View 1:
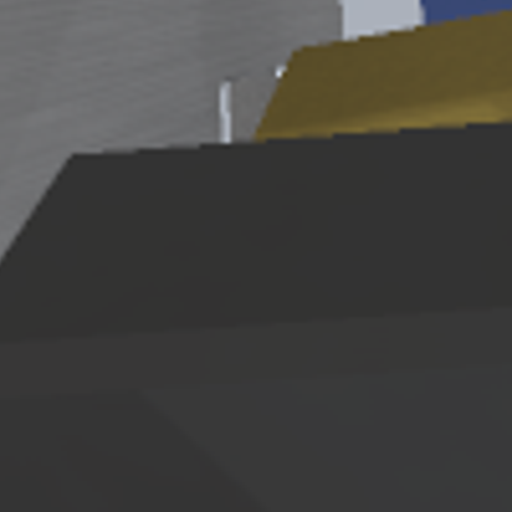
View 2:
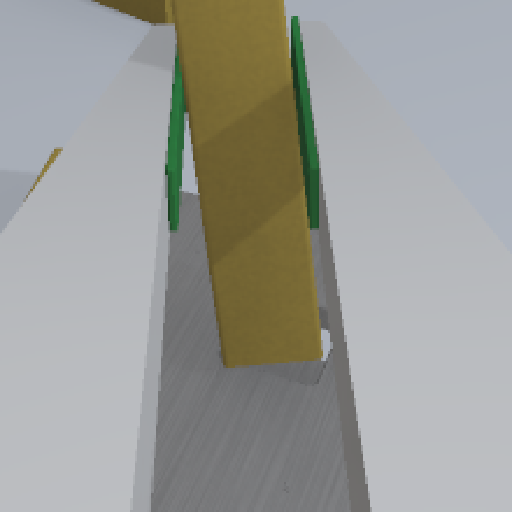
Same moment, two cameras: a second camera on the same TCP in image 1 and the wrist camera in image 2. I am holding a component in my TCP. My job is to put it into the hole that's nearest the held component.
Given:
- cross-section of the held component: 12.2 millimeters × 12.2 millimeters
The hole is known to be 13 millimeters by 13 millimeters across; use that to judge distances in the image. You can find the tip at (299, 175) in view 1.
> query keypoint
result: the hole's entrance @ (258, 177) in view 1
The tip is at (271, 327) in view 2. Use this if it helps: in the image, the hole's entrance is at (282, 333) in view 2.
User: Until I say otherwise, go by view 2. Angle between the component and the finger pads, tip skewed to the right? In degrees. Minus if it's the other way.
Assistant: +5.2
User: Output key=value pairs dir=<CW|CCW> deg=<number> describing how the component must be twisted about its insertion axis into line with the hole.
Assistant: dir=CW deg=22.4
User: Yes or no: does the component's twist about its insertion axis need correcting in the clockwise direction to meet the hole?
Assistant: Yes
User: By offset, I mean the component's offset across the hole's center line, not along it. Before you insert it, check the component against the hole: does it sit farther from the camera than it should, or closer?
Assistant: Closer
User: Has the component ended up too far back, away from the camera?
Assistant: No
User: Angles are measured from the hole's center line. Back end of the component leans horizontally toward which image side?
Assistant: Left
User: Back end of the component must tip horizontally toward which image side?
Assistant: Right
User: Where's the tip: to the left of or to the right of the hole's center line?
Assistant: left
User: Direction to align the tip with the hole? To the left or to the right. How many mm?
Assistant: right, 1.4 mm
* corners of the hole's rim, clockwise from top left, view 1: (221, 85), (282, 66), (293, 264), (232, 300)
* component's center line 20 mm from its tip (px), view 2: (253, 189)
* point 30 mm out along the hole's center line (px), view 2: (280, 132)
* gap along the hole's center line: 3.6 mm
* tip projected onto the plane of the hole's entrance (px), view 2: (271, 350)
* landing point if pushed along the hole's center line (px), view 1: (243, 179)
